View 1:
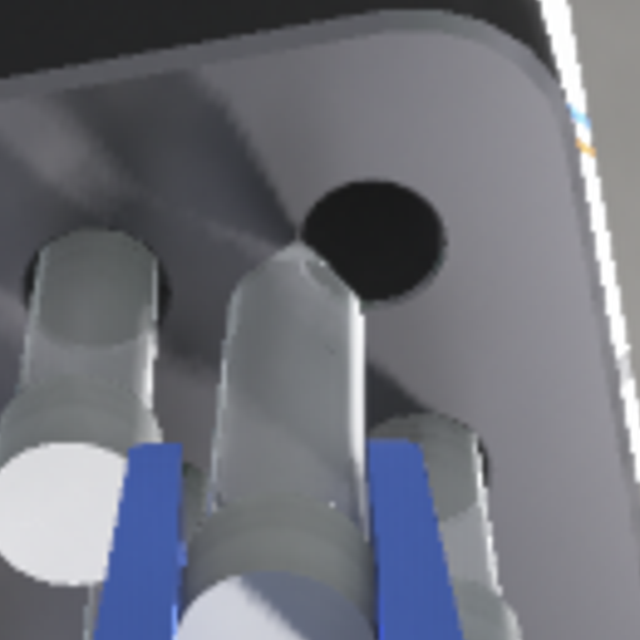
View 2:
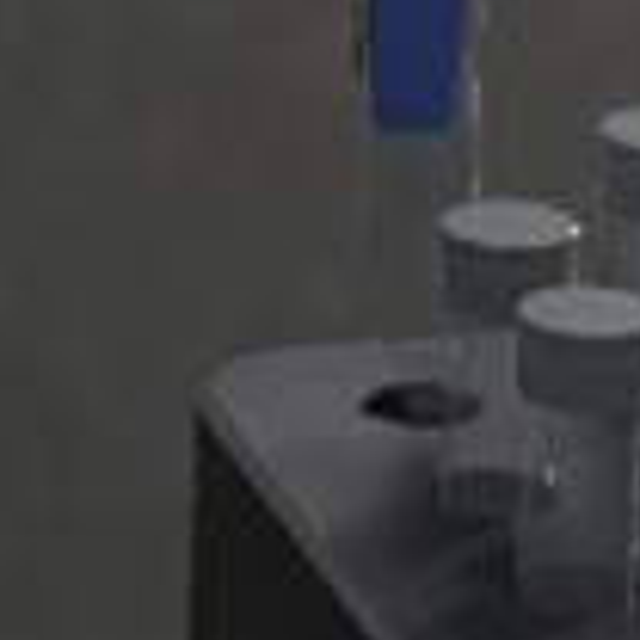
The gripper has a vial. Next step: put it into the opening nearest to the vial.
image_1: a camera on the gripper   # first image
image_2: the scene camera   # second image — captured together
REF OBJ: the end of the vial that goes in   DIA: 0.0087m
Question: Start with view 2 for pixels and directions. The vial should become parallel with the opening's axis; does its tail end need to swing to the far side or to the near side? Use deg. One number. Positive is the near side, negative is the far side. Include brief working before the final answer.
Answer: Tip at (430, 413)
20 mm back along its center line: (422, 179)
If it were straight, that would be at (441, 174)
The difference has a component of 4.9 px to the near side
At about 4.17 px/mm, that's 4.9 / 4.17 = 1.2 mm
Its tail end leans asin(1.2 / 20) = 3° that way, so its tip points to the far side
So: -3
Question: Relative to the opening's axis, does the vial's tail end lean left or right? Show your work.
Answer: Tip at (430, 413)
20 mm back along its center line: (422, 179)
If it were straight, that would be at (441, 174)
The difference has a component of 18.7 px left
At about 12.8 px/mm, that's 18.7 / 12.8 = 1.5 mm
Its tail end leans asin(1.5 / 20) = 4° that way, so its tip points right
So: left
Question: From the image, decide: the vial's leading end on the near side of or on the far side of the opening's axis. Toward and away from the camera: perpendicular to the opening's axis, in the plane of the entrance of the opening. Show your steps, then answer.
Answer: View 2: tip at (430, 413), opening at (420, 404)
View 1: tip at (297, 257), opening at (370, 244)
Let g be the gap along the axis, d the offset away from view 2's camera, and s the offset to the right in view 2
s ≈ 0.8 mm
In view 2 it looks -0.7 mm out along the axis: 0.93 g + 0.36 d = -0.7
In view 1 it looks -5.1 mm across the axis (right is positive): 0.98 d - 0.21 s = -5.1
Solving: g = 1.2 mm, d = -5.0 mm
So: near side
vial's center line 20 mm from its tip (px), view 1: (288, 431)
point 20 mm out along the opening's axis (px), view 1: (389, 439)
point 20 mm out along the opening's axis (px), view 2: (431, 167)
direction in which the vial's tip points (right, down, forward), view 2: [0.04, 0.94, 0.34]
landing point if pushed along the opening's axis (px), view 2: (430, 427)
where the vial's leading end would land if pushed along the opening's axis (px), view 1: (297, 247)
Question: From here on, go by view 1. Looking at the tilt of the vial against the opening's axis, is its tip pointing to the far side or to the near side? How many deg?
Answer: 5° to the far side
